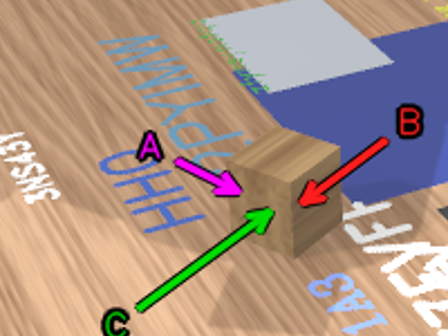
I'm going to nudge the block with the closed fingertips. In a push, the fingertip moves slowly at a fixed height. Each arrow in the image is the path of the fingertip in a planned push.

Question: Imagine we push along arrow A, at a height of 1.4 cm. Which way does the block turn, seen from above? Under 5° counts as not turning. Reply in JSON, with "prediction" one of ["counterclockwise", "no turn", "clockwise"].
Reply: {"prediction": "counterclockwise"}
